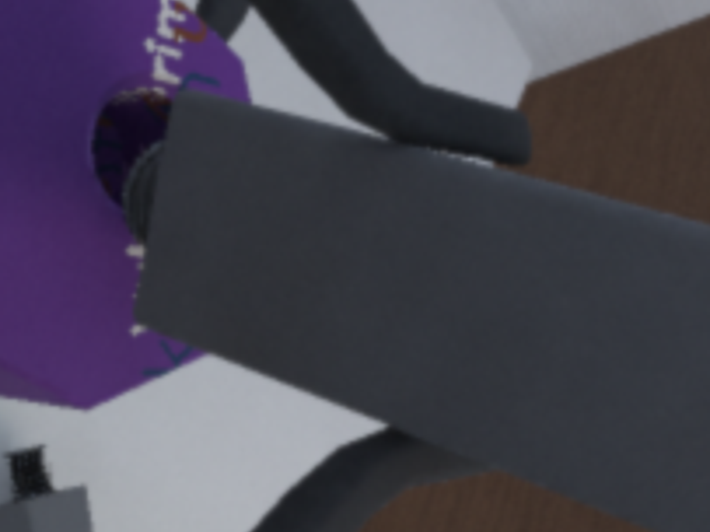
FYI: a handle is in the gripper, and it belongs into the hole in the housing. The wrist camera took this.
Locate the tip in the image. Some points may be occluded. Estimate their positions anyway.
(177, 198)
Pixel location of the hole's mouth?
(155, 152)
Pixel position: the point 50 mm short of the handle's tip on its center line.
(440, 284)
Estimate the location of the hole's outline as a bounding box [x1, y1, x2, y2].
[100, 87, 205, 216]
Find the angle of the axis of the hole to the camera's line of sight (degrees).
39°
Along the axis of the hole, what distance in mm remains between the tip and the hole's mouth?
5.3 mm
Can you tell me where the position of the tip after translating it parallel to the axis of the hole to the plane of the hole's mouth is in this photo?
(150, 198)
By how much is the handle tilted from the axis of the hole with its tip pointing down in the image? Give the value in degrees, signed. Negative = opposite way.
-10
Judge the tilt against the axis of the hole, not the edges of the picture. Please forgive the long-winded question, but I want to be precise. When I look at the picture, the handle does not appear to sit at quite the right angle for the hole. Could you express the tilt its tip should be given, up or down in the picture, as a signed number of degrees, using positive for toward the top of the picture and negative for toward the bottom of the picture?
-10°
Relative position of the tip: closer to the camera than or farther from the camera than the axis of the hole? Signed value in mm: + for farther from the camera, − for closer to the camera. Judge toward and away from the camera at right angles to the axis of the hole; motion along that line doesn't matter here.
-1.5
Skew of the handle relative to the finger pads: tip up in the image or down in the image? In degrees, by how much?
Up, 11°
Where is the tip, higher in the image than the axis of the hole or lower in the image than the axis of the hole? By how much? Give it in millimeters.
Lower, 6.0 mm
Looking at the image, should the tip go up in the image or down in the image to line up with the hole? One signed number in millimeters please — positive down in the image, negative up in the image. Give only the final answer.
-6.0
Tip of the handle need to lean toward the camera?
Yes
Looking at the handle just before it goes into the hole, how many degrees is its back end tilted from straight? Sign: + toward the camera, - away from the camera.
+11°
